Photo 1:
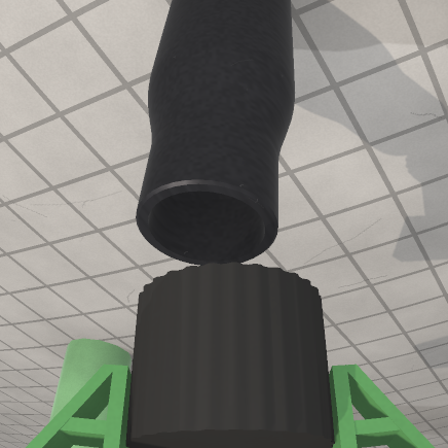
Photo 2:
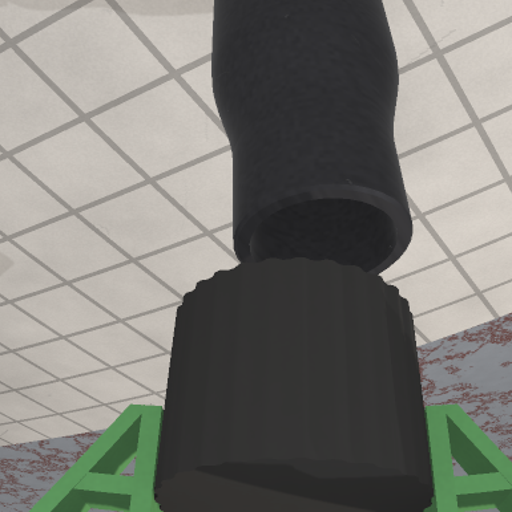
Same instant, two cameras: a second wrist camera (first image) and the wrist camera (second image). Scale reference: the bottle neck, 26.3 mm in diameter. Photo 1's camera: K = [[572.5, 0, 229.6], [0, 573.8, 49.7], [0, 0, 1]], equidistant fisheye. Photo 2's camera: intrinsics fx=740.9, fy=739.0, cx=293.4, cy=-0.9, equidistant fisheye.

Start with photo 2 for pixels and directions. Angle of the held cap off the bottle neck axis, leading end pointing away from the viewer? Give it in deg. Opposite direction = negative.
4
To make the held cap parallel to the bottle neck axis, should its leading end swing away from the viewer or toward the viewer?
Toward
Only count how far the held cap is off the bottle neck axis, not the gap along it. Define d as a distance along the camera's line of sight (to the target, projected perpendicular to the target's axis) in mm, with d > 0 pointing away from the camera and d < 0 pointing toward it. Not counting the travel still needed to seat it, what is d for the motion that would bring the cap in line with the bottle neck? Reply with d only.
2.2
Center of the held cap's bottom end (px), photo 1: [229, 306]
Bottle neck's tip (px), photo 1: [206, 229]
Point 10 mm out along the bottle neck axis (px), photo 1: [201, 274]
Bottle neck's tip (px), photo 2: [324, 244]
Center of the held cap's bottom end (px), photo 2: [294, 328]
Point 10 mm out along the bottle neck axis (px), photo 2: [330, 302]
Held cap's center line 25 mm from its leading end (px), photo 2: [293, 505]
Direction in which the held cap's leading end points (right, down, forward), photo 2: [0.00, -0.52, 0.85]
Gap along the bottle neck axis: 14.9 mm
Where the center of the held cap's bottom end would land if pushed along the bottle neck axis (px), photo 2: [287, 238]
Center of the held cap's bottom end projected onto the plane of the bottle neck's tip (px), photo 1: [234, 236]
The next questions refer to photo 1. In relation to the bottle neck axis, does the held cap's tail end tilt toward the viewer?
No
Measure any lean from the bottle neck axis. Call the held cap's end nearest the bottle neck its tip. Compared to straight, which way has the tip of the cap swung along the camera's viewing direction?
Toward the camera
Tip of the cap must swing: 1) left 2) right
2
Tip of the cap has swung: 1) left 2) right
1
